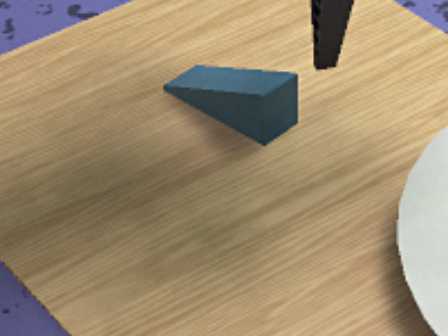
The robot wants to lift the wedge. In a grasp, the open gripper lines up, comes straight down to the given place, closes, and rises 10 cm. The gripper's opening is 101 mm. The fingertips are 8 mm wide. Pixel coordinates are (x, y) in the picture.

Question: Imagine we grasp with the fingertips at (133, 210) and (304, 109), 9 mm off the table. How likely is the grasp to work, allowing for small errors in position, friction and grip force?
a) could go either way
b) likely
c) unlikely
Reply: c
